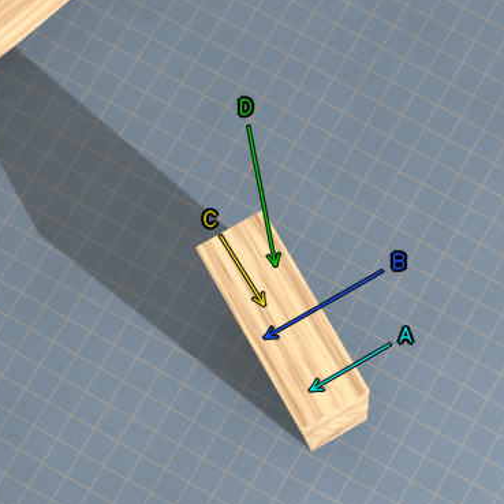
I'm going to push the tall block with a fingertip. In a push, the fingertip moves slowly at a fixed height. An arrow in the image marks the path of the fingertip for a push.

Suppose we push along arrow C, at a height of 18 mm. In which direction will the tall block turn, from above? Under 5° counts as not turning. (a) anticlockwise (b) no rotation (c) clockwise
b
